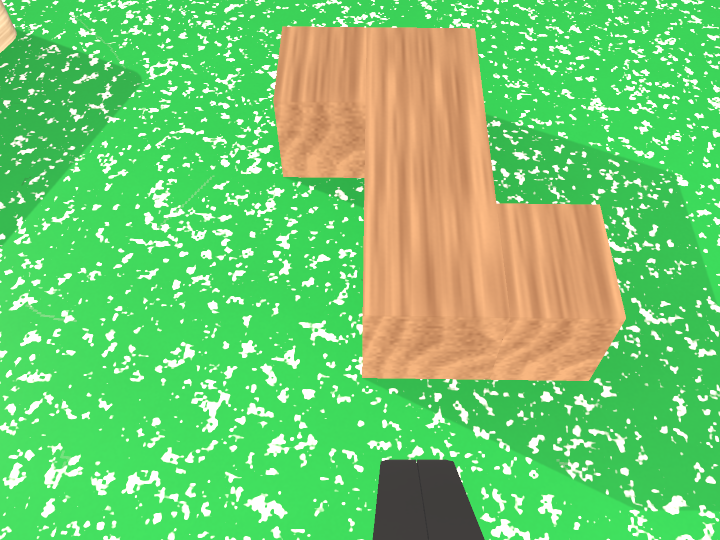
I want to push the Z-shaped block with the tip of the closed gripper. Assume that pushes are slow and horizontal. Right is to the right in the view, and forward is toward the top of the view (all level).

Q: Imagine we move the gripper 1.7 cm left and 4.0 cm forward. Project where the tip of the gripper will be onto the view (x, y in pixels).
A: (325, 278)

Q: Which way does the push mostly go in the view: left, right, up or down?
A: up

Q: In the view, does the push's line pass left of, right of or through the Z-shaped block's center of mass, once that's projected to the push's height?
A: Left of it

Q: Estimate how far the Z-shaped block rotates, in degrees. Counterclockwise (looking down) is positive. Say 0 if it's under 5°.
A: -12
